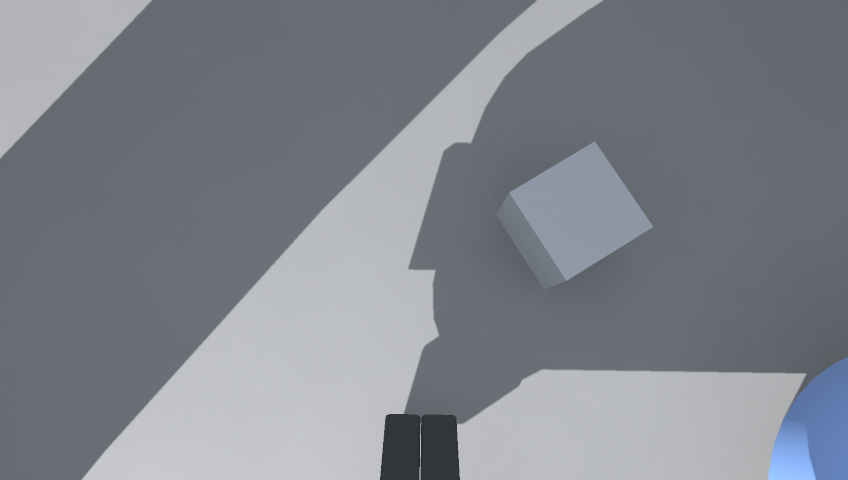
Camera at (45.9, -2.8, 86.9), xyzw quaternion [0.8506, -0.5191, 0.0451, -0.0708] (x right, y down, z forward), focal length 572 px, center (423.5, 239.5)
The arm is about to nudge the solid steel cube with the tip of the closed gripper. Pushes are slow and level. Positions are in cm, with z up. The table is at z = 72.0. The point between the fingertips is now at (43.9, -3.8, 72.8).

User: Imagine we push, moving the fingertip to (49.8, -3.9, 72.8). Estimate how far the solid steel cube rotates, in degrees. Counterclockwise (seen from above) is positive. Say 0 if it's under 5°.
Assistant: -20
